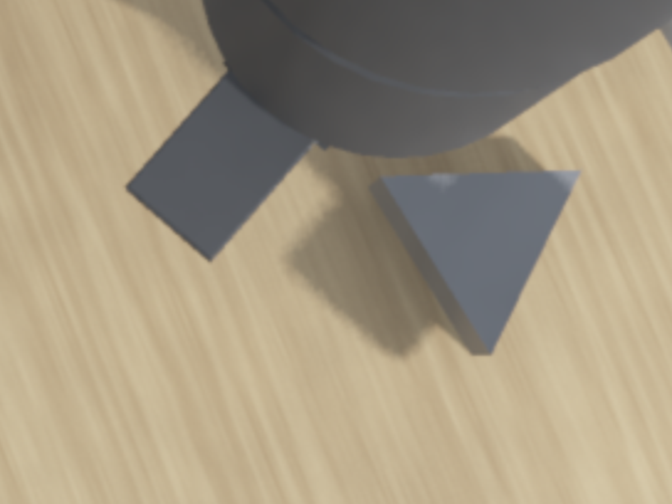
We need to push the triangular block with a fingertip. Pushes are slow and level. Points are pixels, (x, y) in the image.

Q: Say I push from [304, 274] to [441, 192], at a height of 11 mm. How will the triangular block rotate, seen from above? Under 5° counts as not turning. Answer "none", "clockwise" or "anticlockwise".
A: clockwise
